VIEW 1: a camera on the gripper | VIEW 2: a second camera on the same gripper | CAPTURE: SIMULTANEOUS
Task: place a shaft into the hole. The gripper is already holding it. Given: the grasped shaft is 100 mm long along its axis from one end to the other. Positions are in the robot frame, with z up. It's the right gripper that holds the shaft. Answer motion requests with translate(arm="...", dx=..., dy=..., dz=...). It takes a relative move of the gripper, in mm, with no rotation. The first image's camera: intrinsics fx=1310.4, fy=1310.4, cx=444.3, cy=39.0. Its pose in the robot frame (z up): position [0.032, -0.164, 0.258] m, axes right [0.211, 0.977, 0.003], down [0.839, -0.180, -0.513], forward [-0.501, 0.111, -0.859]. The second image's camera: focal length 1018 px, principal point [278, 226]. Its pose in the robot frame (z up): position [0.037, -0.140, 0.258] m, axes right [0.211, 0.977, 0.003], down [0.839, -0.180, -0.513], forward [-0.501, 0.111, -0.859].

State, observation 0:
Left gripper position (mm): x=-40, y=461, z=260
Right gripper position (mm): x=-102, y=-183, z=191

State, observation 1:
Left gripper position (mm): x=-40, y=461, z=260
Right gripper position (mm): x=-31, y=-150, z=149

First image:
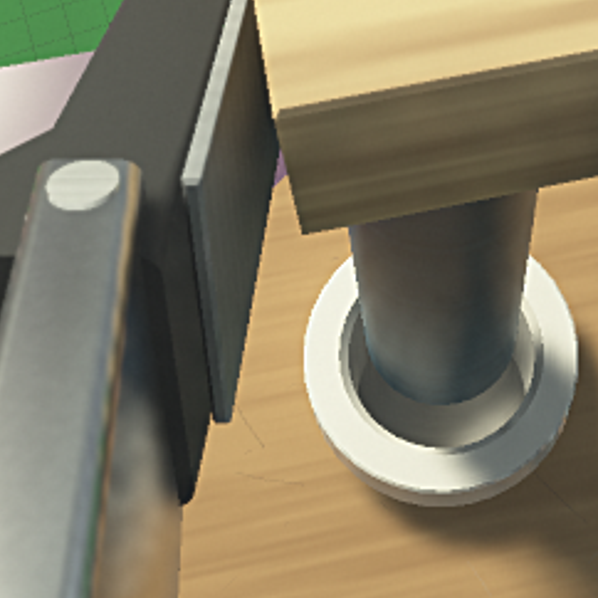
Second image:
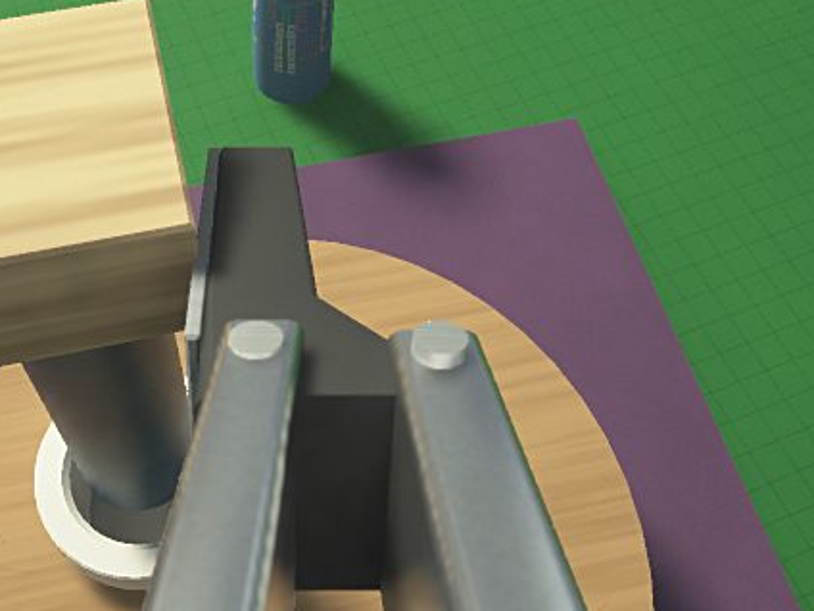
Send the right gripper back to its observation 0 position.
translate(arm="right", dx=-71, dy=-33, dz=42)
